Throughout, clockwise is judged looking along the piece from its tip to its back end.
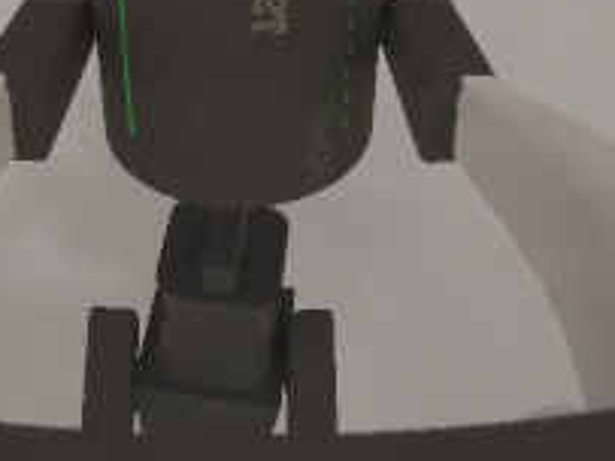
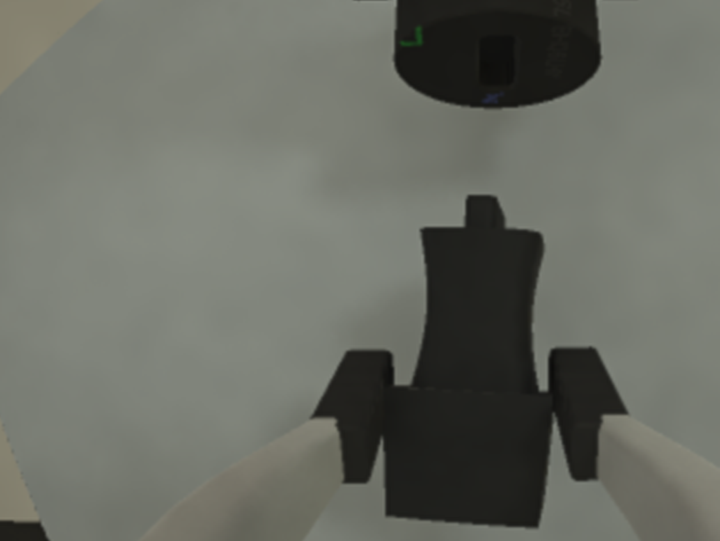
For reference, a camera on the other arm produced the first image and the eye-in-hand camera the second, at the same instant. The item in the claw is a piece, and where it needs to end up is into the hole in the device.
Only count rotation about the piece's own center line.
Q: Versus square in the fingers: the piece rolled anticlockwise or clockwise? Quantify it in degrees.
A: 7° clockwise
